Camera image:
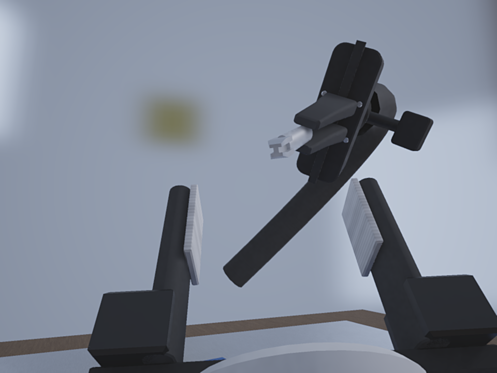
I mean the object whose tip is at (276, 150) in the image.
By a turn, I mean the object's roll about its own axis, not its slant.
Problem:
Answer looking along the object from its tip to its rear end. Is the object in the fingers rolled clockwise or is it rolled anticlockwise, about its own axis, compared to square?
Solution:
anticlockwise
